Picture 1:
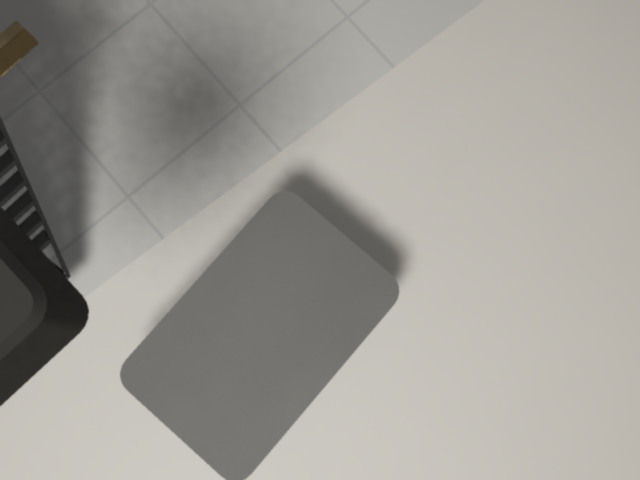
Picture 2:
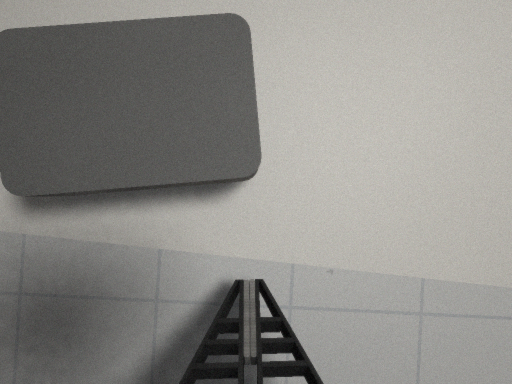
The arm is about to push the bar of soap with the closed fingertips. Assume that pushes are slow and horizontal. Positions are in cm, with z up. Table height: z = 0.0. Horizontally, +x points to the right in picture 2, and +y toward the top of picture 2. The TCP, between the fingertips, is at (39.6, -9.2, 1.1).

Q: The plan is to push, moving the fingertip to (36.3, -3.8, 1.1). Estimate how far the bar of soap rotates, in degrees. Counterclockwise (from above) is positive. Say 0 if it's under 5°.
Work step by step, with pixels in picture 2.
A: The push goes from (249, 284) to (163, 146).
In picture 2, it goes mostly up.
The center of mass is at (140, 113).
The push's line passes through the center of mass.
Pushing up, through the center of mass, slides it with almost no turn.
Answer: 0

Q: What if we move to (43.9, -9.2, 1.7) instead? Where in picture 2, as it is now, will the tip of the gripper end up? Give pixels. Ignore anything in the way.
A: (364, 288)

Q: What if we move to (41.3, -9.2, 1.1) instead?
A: (291, 284)
